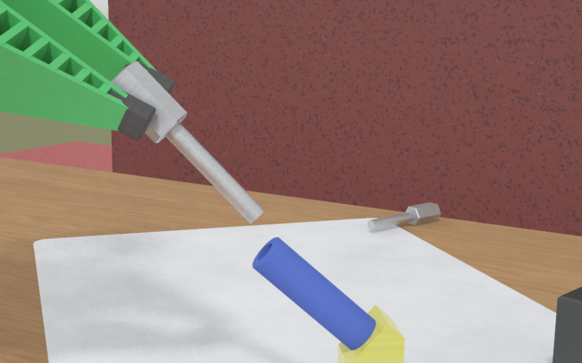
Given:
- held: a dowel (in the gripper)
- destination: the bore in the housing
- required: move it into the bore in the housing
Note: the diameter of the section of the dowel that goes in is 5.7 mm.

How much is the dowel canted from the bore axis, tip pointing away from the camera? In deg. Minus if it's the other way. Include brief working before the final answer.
If it were straight, the dowel would be seen about 78° from end-on
It's seen about 85° from end-on
Its tail end leans 85 - 78 = 7° farther from the camera, so its tip points closer to the camera
Answer: -7
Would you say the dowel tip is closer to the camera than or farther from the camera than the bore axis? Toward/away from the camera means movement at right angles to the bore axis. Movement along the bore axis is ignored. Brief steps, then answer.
Tip at [257, 216], bore at [264, 251]
Gap along the axis ≈ 9.5 mm
Pushed straight in, it lands at [281, 237]
Its miss has a component of 3.1 px closer to the camera
Scale that way ≈ 0.83 px/mm
Offset = 3.1 / 0.83 = 3.7 mm
Answer: closer
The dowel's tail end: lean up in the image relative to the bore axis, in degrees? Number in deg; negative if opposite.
5
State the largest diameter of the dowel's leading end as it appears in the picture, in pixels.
20 px
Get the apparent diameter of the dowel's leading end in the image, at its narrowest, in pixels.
2 px
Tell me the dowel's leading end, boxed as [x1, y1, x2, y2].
[250, 210, 264, 223]
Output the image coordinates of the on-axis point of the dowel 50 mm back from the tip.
[137, 93]
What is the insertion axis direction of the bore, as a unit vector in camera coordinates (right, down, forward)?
[0.73, 0.65, 0.22]
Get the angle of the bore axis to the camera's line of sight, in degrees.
76 degrees
